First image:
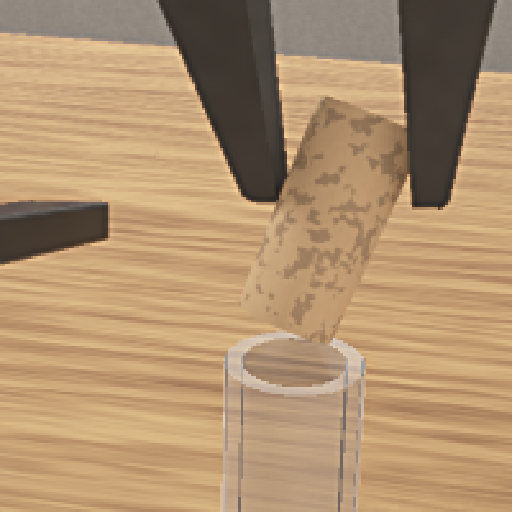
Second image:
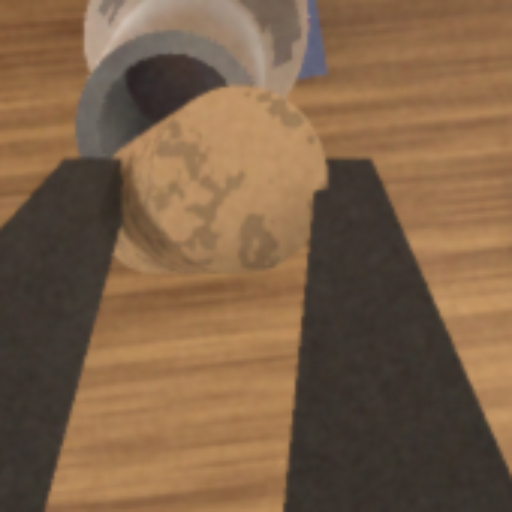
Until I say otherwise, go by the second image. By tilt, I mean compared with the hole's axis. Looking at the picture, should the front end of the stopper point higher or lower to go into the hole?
higher

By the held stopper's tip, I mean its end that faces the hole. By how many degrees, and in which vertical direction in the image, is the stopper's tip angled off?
18° down

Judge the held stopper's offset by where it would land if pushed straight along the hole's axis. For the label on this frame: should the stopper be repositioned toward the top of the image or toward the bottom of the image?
Top

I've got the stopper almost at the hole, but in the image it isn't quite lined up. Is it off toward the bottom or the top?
bottom

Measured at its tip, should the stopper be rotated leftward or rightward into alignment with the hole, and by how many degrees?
Rightward, 17°

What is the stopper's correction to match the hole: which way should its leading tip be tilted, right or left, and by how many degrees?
Right, 17 degrees
